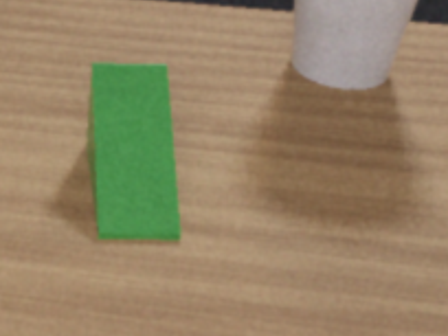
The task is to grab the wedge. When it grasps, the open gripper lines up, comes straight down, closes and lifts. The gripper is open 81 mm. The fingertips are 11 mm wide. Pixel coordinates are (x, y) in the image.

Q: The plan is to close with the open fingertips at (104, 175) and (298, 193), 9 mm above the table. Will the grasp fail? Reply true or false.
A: true
